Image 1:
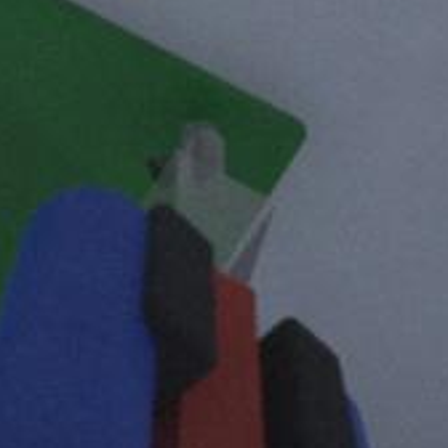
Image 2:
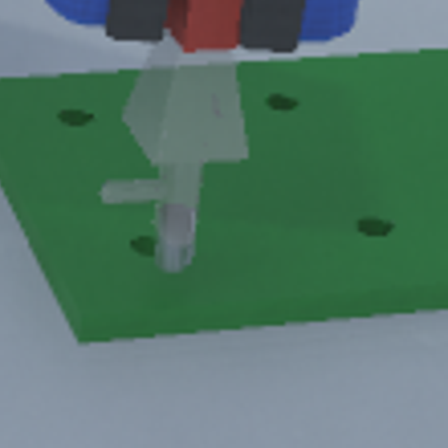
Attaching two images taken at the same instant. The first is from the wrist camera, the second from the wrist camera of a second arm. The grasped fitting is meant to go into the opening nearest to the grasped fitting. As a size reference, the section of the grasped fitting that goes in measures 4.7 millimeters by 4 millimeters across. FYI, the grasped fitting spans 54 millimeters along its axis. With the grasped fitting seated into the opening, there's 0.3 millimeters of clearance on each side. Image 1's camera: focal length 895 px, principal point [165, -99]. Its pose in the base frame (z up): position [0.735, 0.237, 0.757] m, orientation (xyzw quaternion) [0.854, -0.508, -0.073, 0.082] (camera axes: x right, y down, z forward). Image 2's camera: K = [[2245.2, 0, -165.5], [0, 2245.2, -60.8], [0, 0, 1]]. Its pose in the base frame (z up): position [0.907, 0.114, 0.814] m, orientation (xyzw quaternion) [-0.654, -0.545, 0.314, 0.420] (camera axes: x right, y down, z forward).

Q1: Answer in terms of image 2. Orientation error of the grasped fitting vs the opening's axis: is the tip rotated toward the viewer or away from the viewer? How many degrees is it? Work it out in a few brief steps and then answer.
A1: If it were straight, the grasped fitting would be seen about 56° from end-on
It's seen about 58° from end-on
Its rear end leans 58 - 56 = 2° away from the viewer, so its tip points toward the viewer
Answer: 2° toward

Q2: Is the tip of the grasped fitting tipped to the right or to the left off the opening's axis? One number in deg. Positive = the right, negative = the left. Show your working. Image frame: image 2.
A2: Tip at [170, 264]
30 mm back along its center line: [194, 52]
If it were straight, that would be at [198, 57]
The difference has a component of 5.4 px to the left
At about 8.42 px/mm, that's 5.4 / 8.42 = 0.6 mm
Its rear end leans asin(0.6 / 30) = 1° that way, so its tip points to the right
Answer: 1

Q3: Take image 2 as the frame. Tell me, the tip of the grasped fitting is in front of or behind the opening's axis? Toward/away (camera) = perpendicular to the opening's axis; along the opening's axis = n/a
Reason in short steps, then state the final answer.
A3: Image 2: tip at [170, 264], opening at [148, 245]
Image 1: tip at [201, 133], opening at [168, 171]
Let g be the gap along the axis, d the offset away from image 2's camera, and s the offset to the right in image 2
s ≈ 3.0 mm
In image 2 it looks -1.8 mm out along the axis: 0.83 g + 0.55 d = -1.8
In image 1 it looks 3.8 mm across the axis (right is positive): -0.75 d - 0.67 s = 3.8
Solving: g = 3.0 mm, d = -7.7 mm
Answer: In front

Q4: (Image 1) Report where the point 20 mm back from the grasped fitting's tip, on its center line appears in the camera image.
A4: [197, 228]

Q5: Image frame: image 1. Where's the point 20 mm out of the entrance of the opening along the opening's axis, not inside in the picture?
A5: [161, 263]

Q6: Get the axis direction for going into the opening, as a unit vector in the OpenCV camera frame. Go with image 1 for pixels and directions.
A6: [0.04, -0.21, 0.98]

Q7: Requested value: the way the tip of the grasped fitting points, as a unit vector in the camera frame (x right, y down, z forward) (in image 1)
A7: [0.06, -0.26, 0.96]

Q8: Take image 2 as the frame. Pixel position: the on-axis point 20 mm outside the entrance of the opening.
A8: [166, 114]

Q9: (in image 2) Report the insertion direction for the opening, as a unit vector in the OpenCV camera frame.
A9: [-0.05, 0.89, 0.45]

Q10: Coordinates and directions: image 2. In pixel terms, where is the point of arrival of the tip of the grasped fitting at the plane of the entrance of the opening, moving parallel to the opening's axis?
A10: [167, 283]

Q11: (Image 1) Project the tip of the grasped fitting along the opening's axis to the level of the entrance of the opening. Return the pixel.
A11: [201, 122]

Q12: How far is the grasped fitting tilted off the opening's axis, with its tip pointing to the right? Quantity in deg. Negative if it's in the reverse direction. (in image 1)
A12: 1

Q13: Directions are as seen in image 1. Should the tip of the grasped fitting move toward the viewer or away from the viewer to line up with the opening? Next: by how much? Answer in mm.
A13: 7.3 mm away

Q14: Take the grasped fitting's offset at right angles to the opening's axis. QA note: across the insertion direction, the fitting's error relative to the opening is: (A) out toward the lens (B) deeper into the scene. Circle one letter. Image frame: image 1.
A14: A
